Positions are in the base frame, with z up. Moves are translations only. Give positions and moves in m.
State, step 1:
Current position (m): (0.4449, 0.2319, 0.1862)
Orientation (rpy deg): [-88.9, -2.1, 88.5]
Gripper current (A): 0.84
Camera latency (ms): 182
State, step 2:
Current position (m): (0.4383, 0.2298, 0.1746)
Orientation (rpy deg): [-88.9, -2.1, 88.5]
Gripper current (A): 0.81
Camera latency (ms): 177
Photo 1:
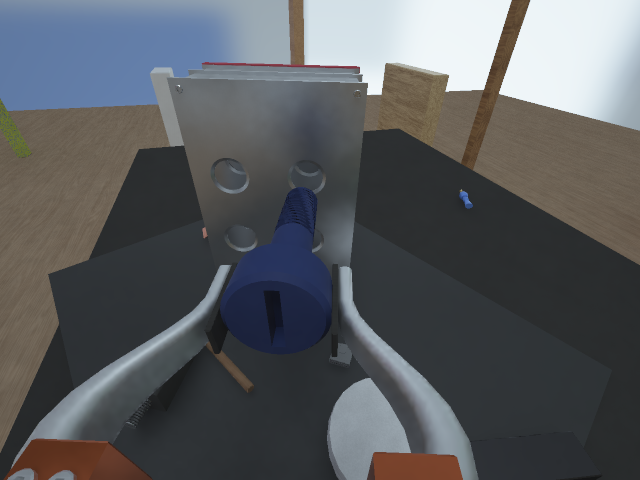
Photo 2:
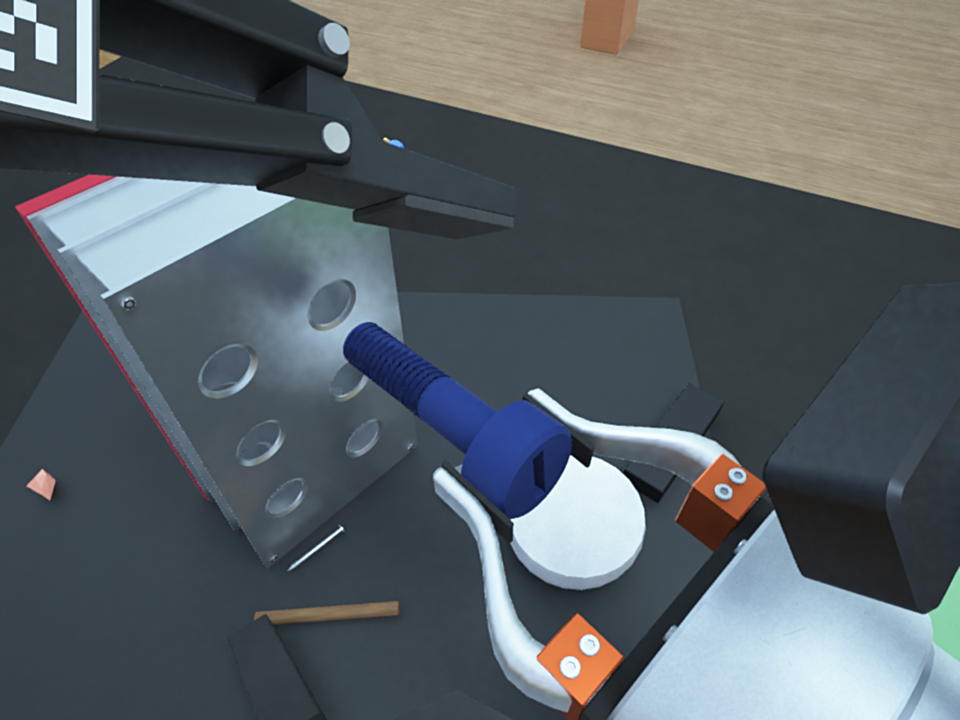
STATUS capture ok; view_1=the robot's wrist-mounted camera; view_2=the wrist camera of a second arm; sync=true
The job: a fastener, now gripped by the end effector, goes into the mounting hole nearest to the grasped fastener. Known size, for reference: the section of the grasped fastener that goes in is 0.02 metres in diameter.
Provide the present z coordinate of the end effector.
0.1746 m

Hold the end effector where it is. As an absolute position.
(0.4383, 0.2298, 0.1746)

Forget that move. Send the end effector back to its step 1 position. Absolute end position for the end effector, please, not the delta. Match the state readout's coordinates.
(0.4449, 0.2319, 0.1862)

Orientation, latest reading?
[-88.9, -2.1, 88.5]
